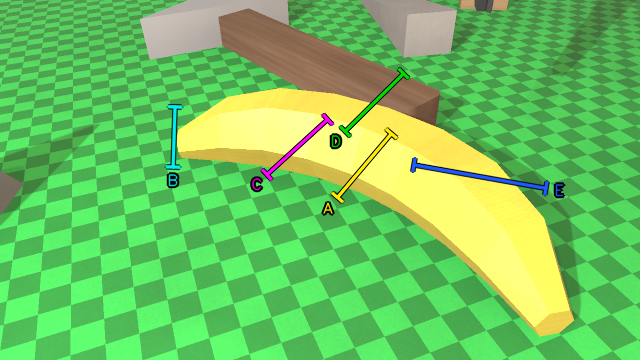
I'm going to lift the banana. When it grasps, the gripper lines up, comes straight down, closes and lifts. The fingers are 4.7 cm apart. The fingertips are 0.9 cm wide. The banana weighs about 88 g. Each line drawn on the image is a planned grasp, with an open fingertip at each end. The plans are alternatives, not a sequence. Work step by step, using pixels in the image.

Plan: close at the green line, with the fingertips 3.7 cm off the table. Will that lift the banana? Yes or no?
Open fingertips: (345, 131) and (403, 73)
Way in: clear.
Between the pads: nothing. They close 0.7 cm short of it.
Answer: No

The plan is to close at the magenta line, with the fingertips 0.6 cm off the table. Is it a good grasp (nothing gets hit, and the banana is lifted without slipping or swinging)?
Open fingertips: (266, 174) and (327, 119)
Way in: clear.
The fingers overlap it by 2.3 cm from their tips.
Width at the pads: 3.3 cm
Once gripped, the pads press on it about 5° from head-on.
Weight: about 88 g
Center of mass: (363, 162), 3.4 cm horizontally from the middle of where it's gripped
The pads can hold that.
Answer: Yes.

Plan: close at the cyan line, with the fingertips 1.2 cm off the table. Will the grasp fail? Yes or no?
Open fingertips: (175, 106) and (173, 166)
Way in: clear.
The fingers overlap it by 0.1 cm from their tips.
They only catch its edge, so the first finger pushes it aside.
Answer: Yes

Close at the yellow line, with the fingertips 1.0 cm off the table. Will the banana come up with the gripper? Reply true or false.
Open fingertips: (337, 197) and (391, 133)
Way in: clear.
The fingers overlap it by 1.9 cm from their tips.
Width at the pads: 3.4 cm
Once gripped, the pads press on it about 5° from head-on.
Weight: about 88 g
Center of mass: (363, 162), 0.7 cm horizontally from the middle of where it's gripped
The pads can hold that.
Answer: true
